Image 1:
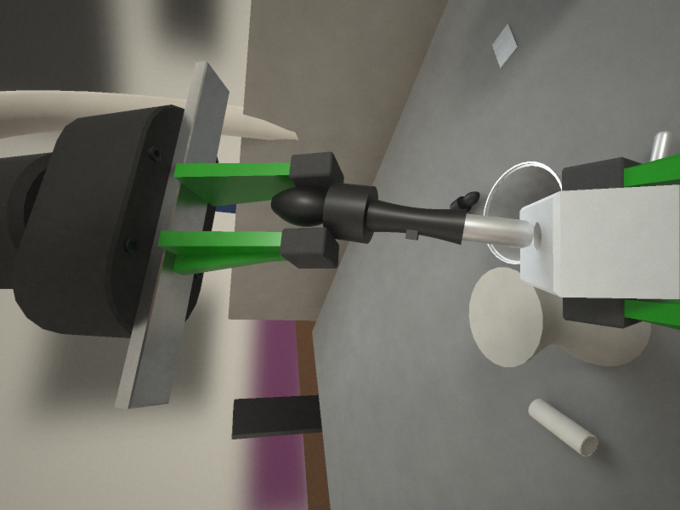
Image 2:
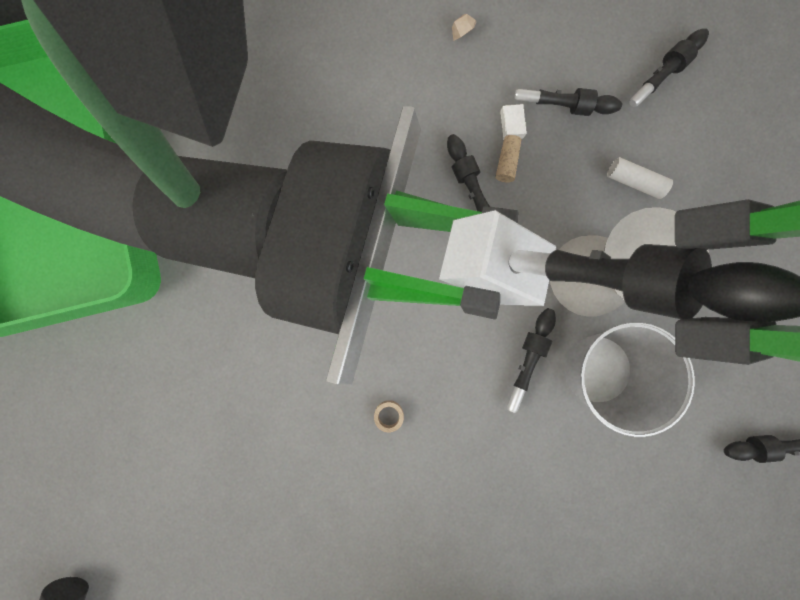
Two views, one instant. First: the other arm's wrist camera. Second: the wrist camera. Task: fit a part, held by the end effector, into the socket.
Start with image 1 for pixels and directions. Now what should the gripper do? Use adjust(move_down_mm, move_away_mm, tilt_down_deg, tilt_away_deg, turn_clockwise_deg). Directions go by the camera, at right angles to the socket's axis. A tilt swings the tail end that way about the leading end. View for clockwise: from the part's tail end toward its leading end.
adjust(0.4, 3.6, 10, -3, 0)

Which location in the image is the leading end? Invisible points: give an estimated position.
[530, 235]

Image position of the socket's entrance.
[536, 236]

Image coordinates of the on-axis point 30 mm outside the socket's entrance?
[430, 239]

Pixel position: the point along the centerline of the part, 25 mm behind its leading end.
[440, 224]

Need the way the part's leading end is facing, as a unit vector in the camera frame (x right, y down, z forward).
[0.94, 0.16, -0.30]

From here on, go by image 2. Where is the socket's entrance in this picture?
[516, 262]

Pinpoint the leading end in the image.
[515, 260]

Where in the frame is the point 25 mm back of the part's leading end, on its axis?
[573, 268]

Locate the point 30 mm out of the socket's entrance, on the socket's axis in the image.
[588, 256]

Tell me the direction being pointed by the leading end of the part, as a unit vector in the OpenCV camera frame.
[-0.52, -0.18, 0.83]

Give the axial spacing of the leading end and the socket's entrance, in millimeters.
2.5

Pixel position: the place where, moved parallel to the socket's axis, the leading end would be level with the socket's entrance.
[510, 260]

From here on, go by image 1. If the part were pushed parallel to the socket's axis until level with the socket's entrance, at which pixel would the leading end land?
[540, 235]
